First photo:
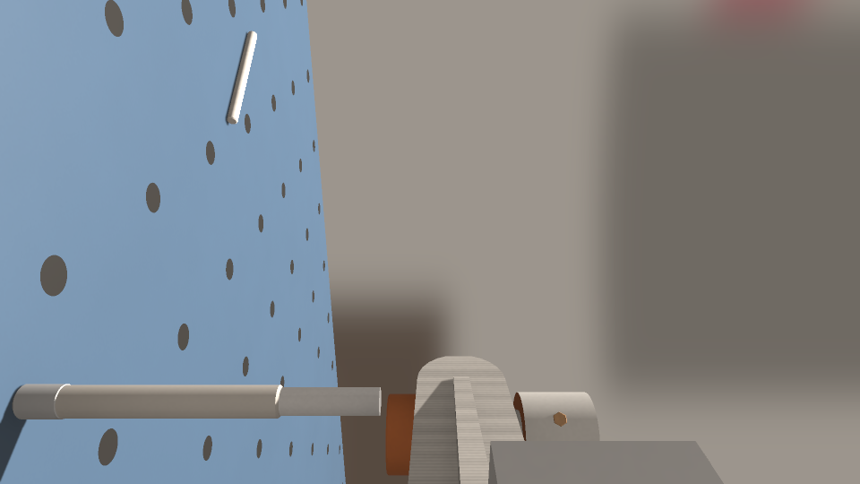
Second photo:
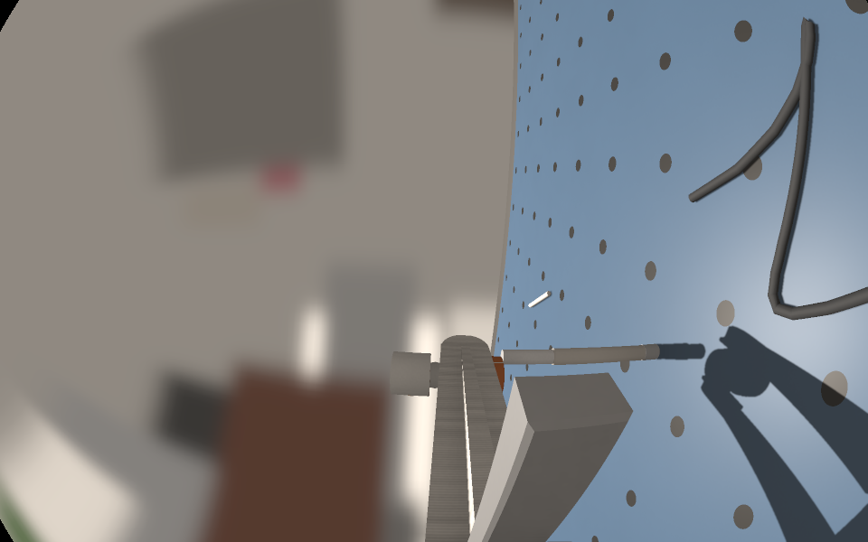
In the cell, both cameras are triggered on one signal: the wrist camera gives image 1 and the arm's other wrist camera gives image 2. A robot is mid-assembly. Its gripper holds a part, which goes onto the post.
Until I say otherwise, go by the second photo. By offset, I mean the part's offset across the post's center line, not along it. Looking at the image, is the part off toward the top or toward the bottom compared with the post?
It's off toward the bottom of the image.
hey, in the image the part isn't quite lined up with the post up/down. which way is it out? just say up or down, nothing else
down
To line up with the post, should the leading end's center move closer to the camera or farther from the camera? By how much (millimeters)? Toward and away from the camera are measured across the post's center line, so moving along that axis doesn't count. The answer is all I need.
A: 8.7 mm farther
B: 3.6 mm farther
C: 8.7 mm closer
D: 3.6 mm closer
A
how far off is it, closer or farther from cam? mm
closer, 8.7 mm
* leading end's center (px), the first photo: (388, 433)
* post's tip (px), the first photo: (380, 401)
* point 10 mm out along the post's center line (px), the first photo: (425, 401)
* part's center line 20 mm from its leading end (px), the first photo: (488, 433)
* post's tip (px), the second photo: (502, 357)
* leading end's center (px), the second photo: (500, 376)
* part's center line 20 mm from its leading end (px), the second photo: (446, 375)
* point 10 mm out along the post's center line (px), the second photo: (477, 356)
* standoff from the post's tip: 2.4 mm
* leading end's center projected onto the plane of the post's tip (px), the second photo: (506, 376)
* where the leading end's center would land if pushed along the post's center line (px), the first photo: (375, 433)
